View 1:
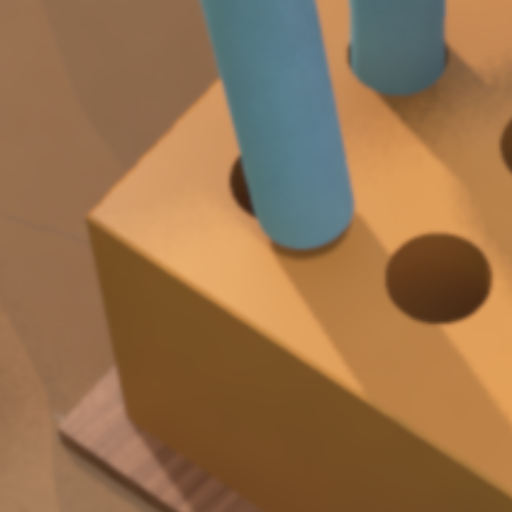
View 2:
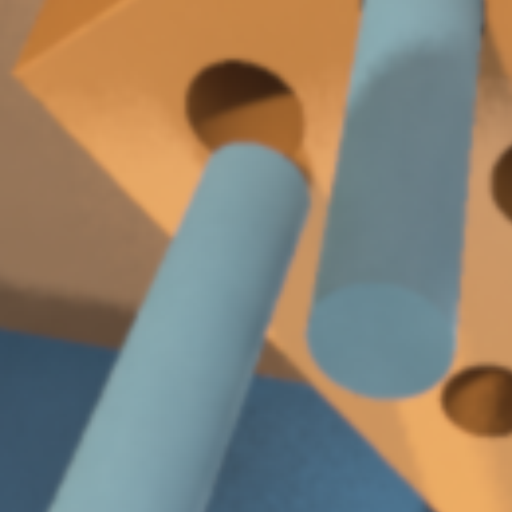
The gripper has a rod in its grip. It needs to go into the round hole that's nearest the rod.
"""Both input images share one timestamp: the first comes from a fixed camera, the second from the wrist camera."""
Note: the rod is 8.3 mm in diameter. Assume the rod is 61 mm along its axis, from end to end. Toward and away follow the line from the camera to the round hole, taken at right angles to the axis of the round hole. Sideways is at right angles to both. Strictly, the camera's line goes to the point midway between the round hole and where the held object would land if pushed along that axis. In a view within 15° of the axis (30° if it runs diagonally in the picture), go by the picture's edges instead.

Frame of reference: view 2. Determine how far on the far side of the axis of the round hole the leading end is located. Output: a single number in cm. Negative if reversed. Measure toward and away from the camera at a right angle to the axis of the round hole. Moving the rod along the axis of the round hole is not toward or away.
0.4
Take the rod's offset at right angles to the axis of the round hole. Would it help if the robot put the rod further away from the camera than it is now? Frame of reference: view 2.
No
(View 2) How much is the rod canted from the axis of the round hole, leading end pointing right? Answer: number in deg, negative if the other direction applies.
5.0
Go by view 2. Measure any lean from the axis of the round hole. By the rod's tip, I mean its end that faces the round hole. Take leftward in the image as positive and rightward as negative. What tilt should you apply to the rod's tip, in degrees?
5.0°
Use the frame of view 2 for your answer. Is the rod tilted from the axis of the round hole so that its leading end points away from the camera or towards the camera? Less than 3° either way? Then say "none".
none
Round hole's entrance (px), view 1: (281,179)
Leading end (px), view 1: (305,206)
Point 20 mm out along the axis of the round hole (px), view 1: (270,37)
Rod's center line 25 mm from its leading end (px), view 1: (264,24)
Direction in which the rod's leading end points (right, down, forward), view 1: [0.07, 0.52, 0.85]
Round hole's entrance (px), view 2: (245,116)
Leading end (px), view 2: (257,192)
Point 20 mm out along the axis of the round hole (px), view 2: (203,281)
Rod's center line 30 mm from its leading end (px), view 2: (152,453)
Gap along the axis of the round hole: 0.3 cm
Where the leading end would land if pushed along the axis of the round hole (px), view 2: (261,173)
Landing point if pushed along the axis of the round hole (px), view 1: (306,222)
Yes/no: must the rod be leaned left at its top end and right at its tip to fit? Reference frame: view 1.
no
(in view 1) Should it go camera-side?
No.
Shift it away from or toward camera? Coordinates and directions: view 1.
Away
